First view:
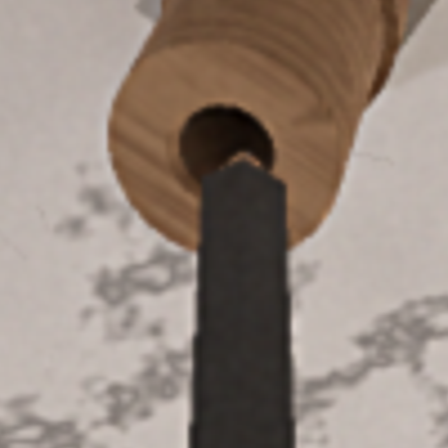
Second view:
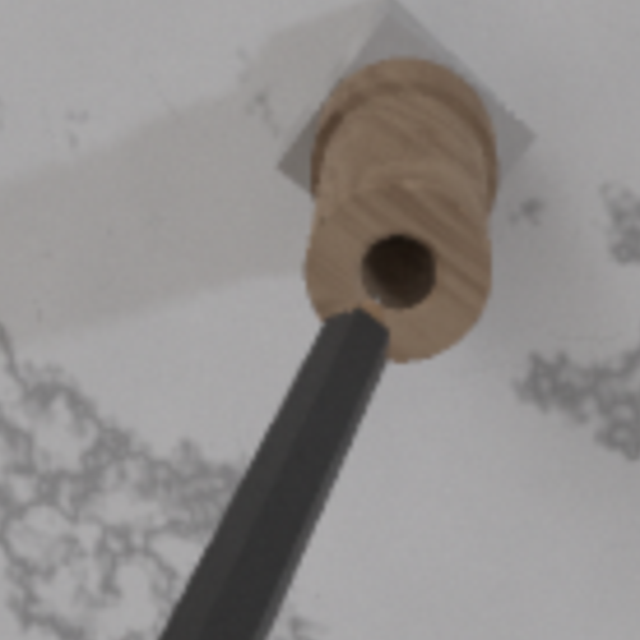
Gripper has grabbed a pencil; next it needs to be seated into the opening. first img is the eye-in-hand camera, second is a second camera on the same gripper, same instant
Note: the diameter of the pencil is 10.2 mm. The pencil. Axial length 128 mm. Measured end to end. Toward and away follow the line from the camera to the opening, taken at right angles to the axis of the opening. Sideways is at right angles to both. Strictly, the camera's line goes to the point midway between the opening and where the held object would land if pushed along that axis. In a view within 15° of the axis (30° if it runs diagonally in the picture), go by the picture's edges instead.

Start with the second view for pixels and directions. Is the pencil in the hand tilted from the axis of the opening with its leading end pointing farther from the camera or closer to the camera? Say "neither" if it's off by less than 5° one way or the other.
neither
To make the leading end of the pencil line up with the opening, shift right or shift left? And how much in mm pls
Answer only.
right, 3 mm
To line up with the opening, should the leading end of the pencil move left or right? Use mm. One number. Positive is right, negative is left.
+3
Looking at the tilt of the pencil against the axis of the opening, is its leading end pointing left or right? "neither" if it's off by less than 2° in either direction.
right
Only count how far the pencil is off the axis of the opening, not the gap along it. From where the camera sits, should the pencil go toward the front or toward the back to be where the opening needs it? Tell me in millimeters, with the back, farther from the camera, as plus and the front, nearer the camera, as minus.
-2 mm
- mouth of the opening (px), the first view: (225, 154)
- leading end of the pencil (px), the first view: (243, 156)
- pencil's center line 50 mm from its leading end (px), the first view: (242, 350)
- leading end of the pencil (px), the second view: (375, 300)
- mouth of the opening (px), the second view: (398, 276)
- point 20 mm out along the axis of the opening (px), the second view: (395, 331)
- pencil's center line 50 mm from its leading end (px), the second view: (295, 468)
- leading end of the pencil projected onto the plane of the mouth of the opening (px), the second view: (376, 287)
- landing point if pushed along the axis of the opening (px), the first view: (250, 140)
